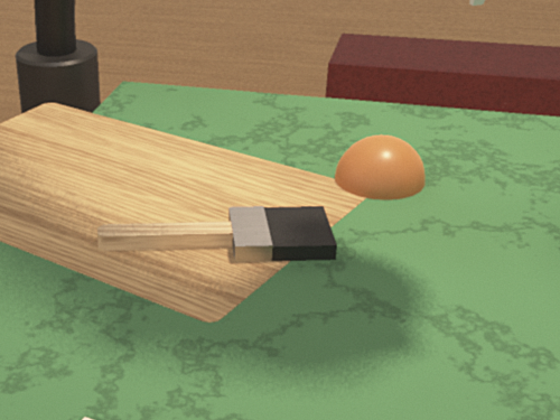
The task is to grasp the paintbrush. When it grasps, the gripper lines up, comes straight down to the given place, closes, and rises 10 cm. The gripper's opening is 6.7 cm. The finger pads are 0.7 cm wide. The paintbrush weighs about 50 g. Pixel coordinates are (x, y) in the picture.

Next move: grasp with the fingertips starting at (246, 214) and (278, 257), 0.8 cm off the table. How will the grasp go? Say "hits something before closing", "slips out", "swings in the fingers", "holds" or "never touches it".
hits something before closing
